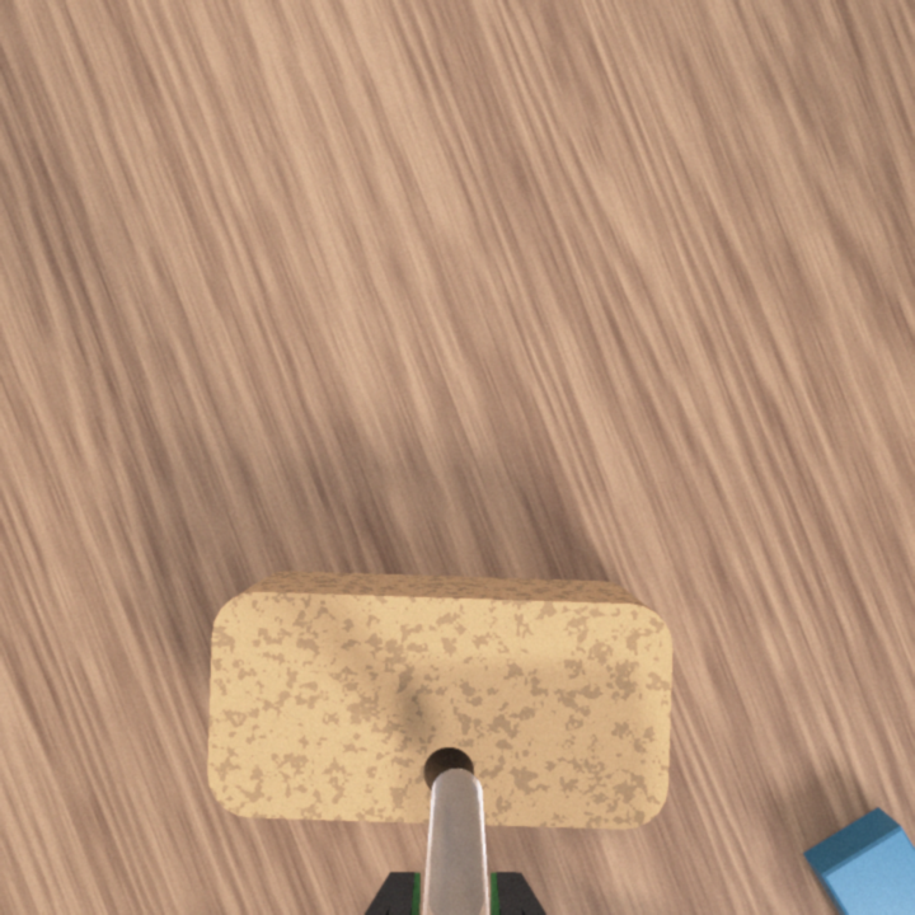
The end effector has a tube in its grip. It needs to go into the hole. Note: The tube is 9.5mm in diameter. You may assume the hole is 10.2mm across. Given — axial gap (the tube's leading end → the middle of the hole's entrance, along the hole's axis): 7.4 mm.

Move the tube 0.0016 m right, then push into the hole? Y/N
No. That move goes the wrong way. Tilt the tube's tail end 3.6° to the near side, pivoting on its tip. Move the tube 0.0016 m left. Then slide it straight in.
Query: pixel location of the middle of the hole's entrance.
(448, 772)
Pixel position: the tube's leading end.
(456, 790)
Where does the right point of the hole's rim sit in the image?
(474, 772)
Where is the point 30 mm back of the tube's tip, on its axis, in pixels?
(456, 902)
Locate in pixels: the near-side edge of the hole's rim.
(449, 747)
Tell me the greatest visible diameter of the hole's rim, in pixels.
51 px
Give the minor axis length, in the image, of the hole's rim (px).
50 px
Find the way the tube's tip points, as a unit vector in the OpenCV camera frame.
[0.00, -0.07, 1.00]
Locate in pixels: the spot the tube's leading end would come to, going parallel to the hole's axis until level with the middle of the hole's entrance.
(456, 772)
